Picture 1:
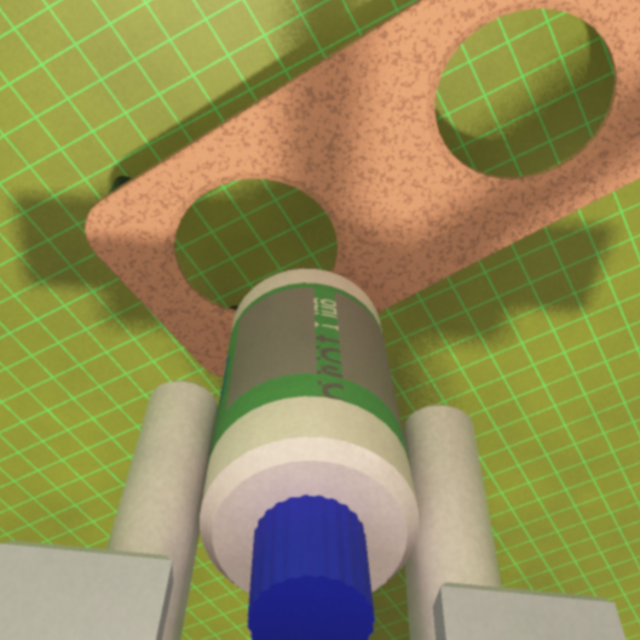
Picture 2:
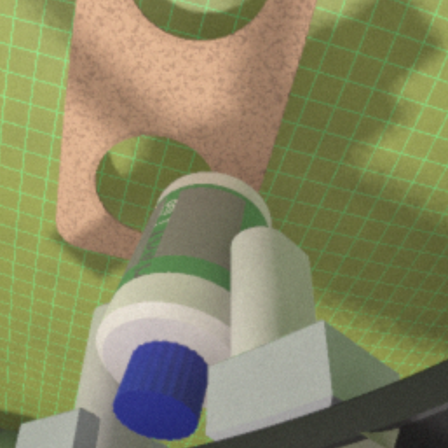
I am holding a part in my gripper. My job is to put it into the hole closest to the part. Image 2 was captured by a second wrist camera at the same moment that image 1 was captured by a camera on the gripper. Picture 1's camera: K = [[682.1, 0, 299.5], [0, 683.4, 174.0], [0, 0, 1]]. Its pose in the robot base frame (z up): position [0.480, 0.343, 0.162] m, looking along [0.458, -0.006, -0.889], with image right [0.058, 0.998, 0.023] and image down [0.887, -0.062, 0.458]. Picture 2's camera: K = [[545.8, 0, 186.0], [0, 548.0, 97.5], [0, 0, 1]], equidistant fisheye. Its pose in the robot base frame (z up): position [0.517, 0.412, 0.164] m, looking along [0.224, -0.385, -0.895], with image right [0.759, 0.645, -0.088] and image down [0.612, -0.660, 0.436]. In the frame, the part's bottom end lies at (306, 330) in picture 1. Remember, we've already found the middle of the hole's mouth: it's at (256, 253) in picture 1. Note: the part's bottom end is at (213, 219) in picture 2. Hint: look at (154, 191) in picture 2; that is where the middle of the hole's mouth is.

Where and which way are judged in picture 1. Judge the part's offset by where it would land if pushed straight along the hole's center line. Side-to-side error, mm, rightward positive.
10.4 mm
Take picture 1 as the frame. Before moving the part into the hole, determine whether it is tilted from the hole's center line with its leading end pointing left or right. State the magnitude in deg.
Right, 1°
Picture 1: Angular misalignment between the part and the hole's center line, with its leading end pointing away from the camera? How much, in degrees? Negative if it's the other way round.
8
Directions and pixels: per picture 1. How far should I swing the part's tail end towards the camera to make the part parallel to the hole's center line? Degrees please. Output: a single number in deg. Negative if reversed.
-8
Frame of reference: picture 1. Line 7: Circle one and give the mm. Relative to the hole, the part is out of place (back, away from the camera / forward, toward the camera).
Back, away from the camera, 13.3 mm
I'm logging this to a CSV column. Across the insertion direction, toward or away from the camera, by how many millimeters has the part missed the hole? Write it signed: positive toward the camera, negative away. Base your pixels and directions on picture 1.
-13.3
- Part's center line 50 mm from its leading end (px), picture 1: (309, 529)
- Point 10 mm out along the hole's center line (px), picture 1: (254, 282)
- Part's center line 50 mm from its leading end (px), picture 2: (171, 361)
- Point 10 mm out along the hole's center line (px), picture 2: (149, 213)
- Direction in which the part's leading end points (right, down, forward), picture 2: [0.20, -0.36, 0.91]
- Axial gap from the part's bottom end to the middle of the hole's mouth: 8.5 mm
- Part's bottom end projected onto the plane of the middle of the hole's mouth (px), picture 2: (215, 199)
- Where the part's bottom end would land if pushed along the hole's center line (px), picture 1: (305, 304)
